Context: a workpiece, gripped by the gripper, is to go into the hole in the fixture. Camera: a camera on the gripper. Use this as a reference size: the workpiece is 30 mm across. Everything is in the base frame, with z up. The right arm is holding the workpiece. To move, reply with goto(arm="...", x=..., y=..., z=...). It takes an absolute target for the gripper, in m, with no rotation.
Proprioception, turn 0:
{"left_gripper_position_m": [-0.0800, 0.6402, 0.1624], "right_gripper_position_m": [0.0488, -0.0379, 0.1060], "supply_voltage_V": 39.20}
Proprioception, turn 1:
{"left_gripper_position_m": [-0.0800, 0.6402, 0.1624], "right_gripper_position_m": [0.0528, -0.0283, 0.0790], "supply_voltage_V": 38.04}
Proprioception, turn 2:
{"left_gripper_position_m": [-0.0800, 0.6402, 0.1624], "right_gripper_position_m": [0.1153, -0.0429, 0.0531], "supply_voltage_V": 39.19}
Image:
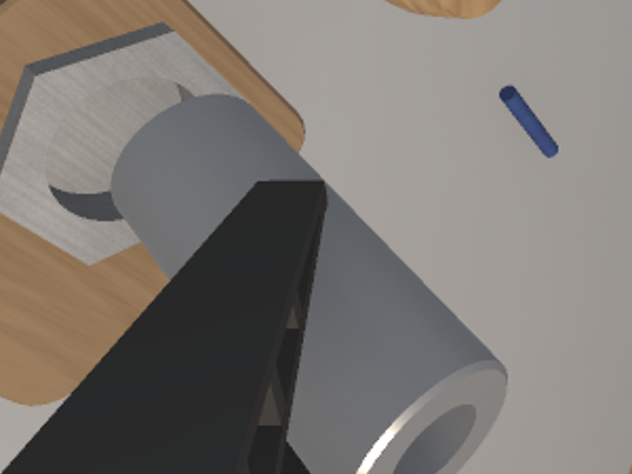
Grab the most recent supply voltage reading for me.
39.19 V
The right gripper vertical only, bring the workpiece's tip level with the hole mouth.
goto(arm="right", x=0.1153, y=-0.0429, z=0.0393)
